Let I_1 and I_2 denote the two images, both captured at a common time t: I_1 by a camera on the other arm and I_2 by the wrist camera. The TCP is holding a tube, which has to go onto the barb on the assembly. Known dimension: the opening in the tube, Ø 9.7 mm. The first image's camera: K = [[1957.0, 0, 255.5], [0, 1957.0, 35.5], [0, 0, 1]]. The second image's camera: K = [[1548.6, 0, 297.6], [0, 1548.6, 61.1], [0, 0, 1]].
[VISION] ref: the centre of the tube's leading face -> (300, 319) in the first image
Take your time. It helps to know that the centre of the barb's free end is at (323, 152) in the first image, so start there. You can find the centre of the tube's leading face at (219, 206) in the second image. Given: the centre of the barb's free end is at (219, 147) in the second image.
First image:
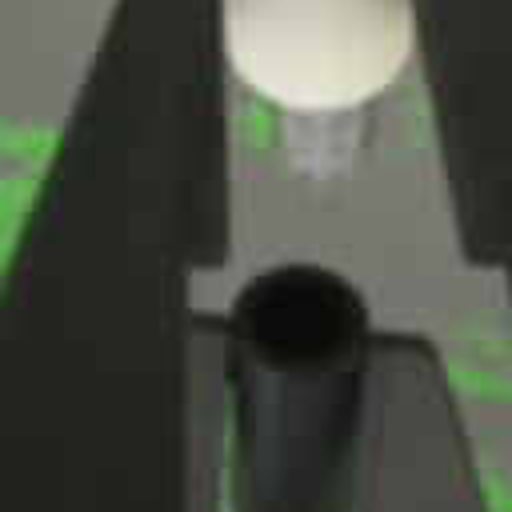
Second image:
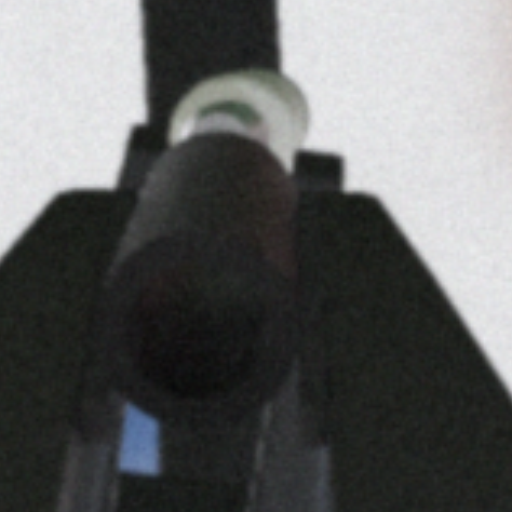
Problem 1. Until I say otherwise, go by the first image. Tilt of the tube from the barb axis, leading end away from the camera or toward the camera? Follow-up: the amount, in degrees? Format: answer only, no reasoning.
away, 8 deg
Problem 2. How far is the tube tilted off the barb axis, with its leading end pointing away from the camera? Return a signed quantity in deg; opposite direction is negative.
8
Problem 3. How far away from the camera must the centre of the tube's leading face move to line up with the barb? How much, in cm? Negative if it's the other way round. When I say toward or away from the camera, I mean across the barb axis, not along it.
0.32
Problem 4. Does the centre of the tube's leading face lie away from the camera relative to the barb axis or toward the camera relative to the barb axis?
toward
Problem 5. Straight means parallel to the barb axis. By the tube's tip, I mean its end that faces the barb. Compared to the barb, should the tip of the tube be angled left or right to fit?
Left.
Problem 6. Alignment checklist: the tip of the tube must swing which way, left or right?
left
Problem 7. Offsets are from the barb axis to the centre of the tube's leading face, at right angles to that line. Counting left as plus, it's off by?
2.9 mm
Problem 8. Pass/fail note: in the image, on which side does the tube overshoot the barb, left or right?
Left
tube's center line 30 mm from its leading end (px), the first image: (292, 473)
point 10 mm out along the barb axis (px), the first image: (325, 208)
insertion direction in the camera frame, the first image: [-0.05, -0.57, -0.82]
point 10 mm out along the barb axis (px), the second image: (210, 154)
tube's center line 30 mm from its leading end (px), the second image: (201, 307)
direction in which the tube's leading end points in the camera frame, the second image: [-0.01, -0.15, 0.99]
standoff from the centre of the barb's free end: 2.64 cm
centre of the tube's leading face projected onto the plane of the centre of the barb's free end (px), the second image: (241, 181)
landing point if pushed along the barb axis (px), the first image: (292, 184)
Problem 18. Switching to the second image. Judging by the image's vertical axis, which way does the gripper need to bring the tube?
Up
